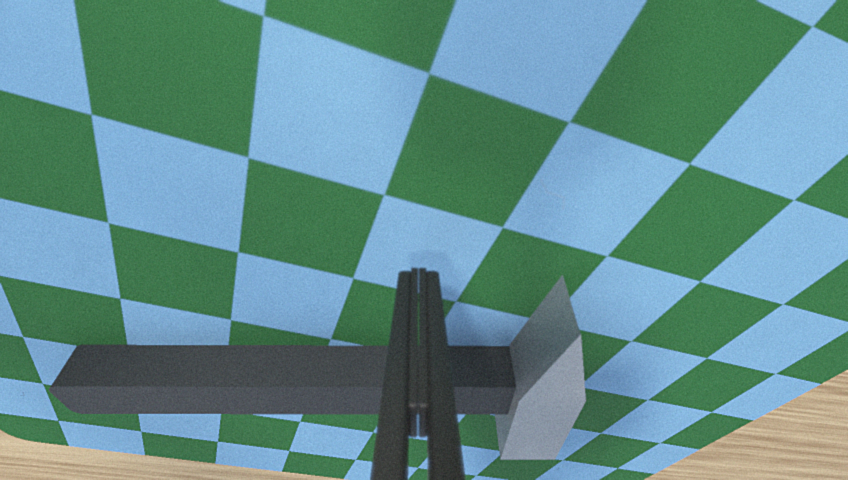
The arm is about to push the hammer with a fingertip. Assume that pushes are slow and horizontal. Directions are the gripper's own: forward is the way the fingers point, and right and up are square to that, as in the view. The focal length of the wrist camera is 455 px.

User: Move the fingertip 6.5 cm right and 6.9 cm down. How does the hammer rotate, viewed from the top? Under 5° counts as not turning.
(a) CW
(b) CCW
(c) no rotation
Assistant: a

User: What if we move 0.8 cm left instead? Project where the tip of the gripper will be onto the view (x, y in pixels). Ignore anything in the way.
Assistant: [389, 285]

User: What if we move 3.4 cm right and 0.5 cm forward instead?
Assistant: [540, 271]

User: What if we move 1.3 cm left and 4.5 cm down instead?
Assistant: [378, 373]

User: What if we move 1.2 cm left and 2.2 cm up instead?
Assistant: [370, 225]
